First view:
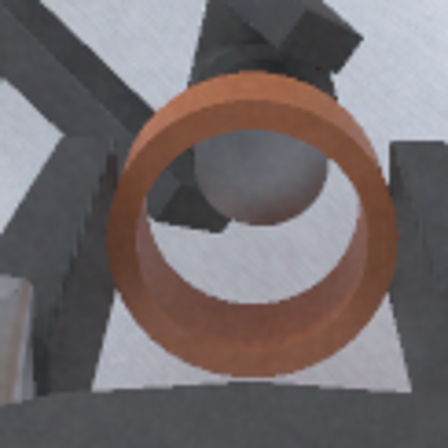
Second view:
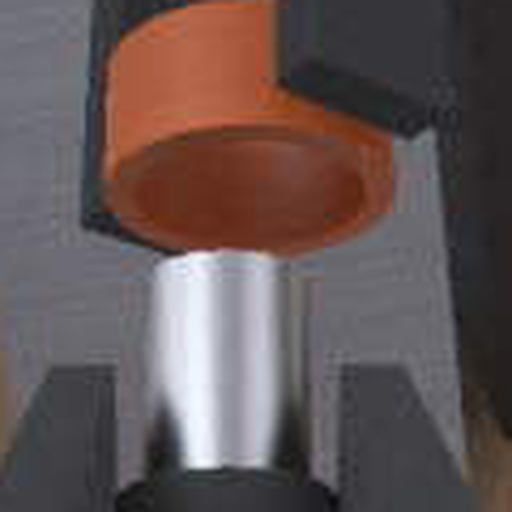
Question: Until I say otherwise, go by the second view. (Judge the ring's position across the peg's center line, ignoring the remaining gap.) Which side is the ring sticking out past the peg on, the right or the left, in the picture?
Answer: right

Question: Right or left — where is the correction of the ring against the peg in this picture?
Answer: Left

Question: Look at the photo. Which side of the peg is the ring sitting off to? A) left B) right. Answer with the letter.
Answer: B
